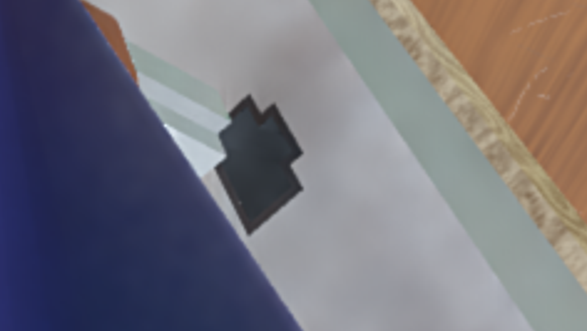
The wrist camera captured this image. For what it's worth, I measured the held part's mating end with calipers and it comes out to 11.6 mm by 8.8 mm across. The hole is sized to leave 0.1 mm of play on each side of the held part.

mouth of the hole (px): (249, 163)
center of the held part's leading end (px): (191, 135)
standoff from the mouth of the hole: 9.7 mm
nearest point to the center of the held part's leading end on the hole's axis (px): (190, 144)
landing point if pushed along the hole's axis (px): (249, 154)

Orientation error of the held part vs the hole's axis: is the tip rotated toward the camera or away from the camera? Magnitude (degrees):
4 degrees toward

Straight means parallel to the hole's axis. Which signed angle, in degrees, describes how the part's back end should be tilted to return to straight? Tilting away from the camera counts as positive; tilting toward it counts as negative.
-4°

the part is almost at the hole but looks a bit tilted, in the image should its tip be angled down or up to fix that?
its tip should be angled up.

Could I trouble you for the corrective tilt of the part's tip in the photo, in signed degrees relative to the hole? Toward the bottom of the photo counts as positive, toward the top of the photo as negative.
-8°

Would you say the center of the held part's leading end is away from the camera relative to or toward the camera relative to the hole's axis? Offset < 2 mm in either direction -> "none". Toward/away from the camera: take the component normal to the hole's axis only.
none

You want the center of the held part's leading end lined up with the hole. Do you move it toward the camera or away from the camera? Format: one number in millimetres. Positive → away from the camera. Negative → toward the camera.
-0.2

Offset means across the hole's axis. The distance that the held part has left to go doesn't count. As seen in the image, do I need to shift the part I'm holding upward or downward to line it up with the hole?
downward

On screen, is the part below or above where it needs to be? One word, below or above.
above
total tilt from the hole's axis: 9 degrees
